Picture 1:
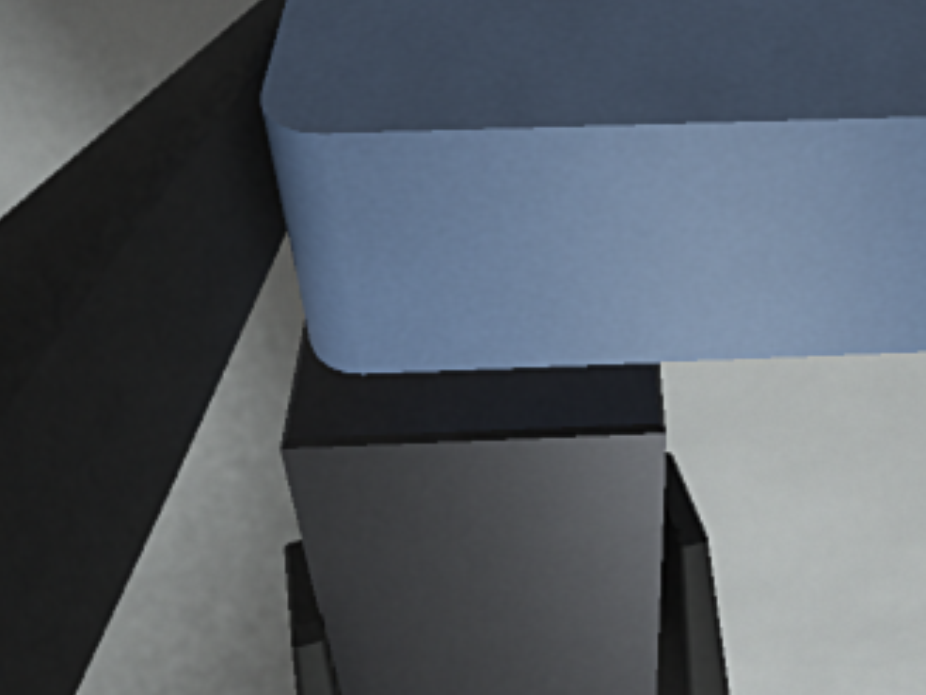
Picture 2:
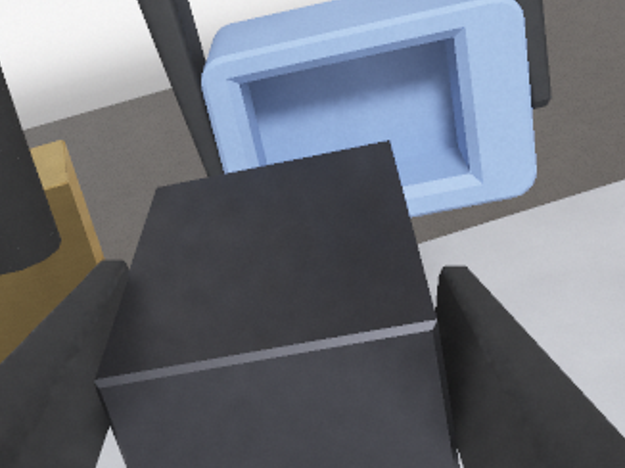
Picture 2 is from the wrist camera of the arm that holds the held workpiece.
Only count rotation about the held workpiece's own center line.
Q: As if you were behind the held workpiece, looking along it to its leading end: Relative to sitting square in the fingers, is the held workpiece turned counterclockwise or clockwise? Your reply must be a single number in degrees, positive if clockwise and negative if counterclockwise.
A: -13
